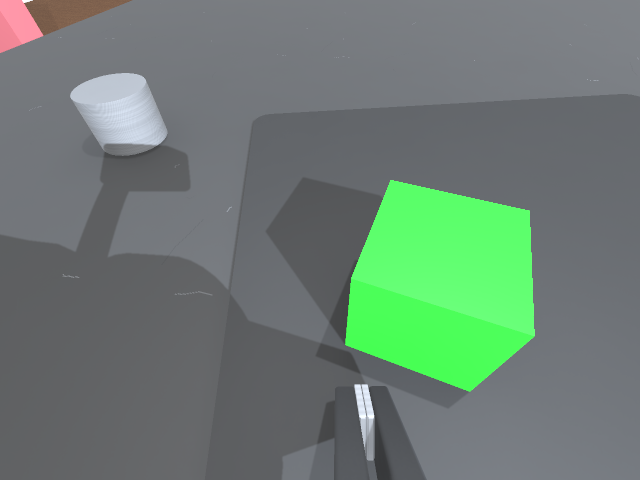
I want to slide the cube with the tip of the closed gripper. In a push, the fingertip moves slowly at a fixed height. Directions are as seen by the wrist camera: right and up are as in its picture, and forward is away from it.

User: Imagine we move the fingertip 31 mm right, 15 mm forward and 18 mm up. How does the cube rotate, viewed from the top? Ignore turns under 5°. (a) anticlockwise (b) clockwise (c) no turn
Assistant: a

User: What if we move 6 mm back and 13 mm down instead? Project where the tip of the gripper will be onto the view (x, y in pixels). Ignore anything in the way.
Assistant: [364, 451]
